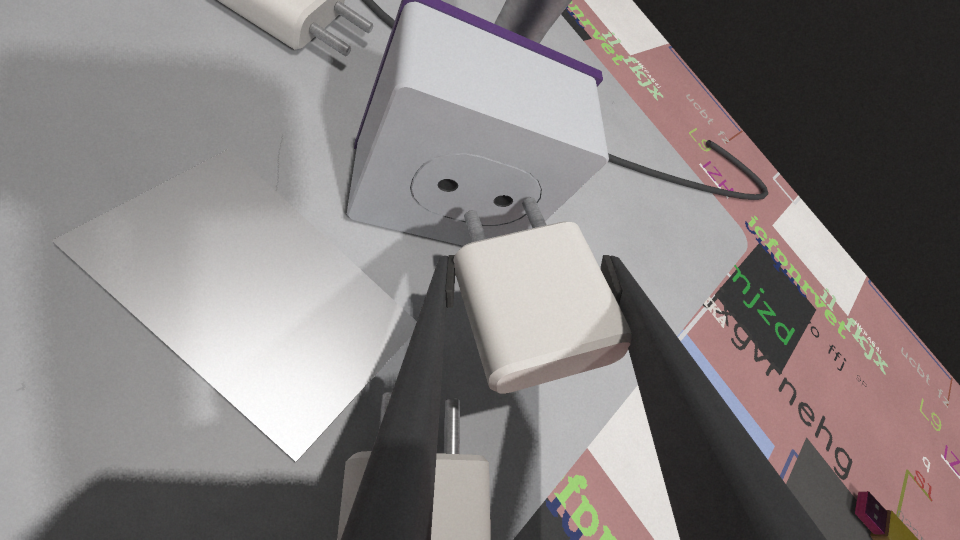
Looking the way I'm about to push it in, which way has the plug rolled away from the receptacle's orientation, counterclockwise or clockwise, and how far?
Counterclockwise, 25.1°.

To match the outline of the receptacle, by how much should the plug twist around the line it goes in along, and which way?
Clockwise, 25.1°.

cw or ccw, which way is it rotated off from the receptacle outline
ccw

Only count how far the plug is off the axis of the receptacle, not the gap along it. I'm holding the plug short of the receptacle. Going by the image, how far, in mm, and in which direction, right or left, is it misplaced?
7.2 mm, right

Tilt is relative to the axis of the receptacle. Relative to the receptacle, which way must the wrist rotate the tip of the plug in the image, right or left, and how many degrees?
Right, 15.5 degrees

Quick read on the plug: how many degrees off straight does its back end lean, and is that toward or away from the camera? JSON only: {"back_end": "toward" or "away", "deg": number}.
{"back_end": "toward", "deg": 5.5}

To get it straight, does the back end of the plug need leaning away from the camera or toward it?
Away from the camera

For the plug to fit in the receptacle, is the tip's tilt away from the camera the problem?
Yes

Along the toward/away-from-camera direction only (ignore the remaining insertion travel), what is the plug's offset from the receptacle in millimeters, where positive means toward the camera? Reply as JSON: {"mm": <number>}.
{"mm": -3.1}

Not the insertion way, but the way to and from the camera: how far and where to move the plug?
3.1 mm closer to the camera
